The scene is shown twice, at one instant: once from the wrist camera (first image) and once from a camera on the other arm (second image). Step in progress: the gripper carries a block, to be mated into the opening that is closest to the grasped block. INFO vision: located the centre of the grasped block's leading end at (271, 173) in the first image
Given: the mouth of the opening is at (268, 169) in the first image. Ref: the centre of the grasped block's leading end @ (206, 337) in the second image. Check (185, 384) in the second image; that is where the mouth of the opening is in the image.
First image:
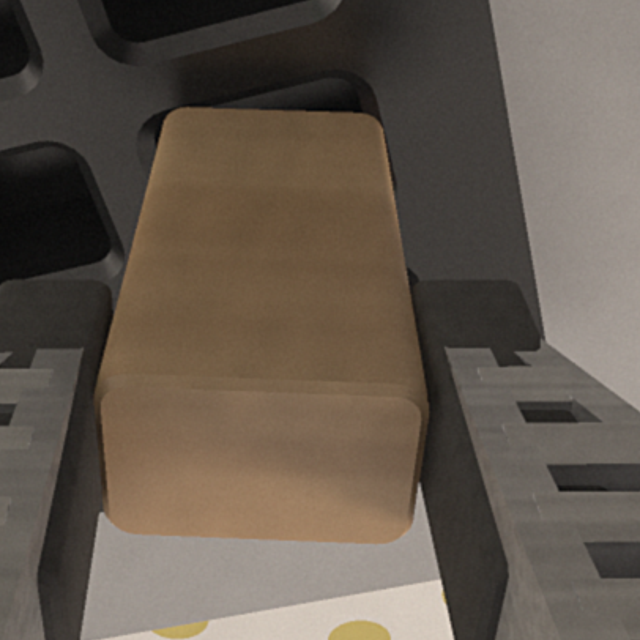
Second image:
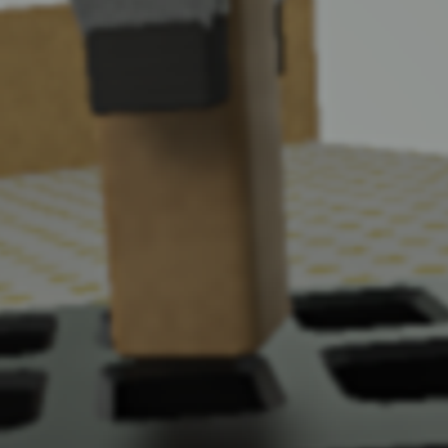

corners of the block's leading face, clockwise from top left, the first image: (169, 109), (378, 116), (367, 233), (172, 226)
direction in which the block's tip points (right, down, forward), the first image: [0.03, -0.48, 0.88]
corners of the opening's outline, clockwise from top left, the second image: (111, 364), (250, 354), (273, 407), (111, 419)
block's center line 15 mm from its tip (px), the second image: (198, 212)
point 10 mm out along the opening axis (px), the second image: (180, 304)
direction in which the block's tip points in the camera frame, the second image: [0.09, 0.98, 0.20]
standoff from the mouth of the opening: 6 mm
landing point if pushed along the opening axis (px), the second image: (209, 385)
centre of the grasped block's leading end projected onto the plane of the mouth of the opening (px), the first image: (271, 147)

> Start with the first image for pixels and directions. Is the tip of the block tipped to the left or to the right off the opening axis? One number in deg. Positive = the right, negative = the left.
+2

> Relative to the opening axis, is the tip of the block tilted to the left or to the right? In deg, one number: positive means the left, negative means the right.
-2

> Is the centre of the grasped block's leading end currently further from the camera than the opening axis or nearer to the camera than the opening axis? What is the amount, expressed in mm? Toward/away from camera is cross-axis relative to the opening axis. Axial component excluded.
3 mm nearer

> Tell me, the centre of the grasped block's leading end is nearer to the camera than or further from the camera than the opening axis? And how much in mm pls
3 mm nearer

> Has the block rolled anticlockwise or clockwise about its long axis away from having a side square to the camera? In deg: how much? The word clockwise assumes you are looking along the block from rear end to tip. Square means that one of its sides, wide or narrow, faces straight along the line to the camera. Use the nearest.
1° anticlockwise

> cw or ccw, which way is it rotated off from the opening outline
cw

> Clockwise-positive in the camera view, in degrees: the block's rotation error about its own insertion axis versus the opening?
16°

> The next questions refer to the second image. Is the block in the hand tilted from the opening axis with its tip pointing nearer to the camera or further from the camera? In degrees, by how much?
2° nearer

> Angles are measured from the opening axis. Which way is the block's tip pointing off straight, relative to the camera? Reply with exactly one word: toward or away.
toward
